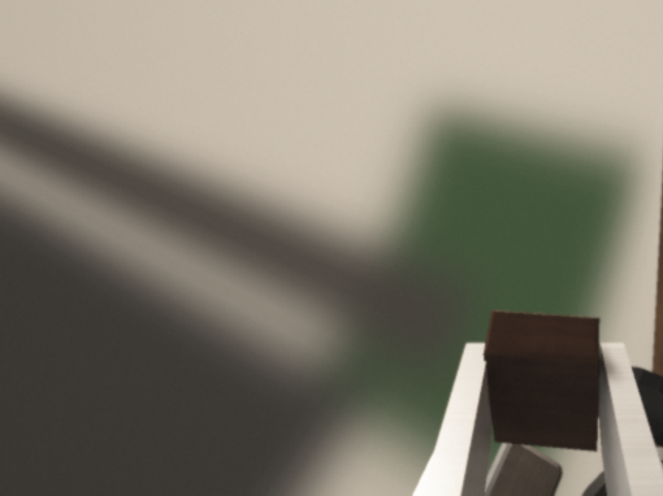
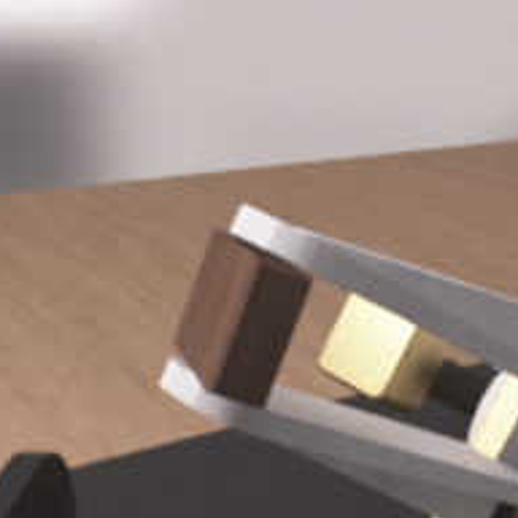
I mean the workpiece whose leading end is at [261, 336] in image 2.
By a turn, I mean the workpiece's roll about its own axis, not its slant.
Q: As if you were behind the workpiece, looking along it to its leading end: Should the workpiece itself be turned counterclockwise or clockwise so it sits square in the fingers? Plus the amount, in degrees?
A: 6 degrees counterclockwise

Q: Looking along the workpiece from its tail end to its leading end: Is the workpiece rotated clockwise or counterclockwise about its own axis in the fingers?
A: Clockwise

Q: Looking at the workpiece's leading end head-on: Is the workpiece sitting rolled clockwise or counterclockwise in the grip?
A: Counterclockwise

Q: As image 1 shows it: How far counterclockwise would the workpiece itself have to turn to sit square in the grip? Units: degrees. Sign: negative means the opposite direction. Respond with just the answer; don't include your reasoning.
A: 6
